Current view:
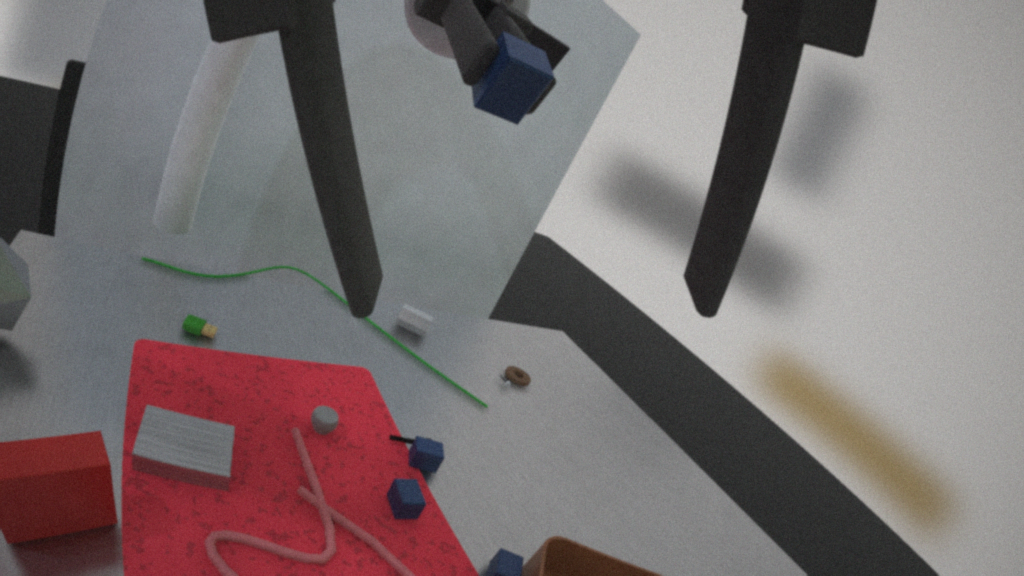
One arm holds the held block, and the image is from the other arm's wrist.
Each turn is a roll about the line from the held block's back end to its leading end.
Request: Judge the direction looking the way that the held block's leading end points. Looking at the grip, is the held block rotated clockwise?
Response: yes

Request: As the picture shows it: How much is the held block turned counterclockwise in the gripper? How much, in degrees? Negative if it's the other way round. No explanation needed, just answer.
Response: 5

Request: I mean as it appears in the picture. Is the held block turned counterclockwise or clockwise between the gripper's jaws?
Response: counterclockwise

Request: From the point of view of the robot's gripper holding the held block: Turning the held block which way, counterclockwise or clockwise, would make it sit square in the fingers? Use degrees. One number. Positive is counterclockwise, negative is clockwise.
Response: 5
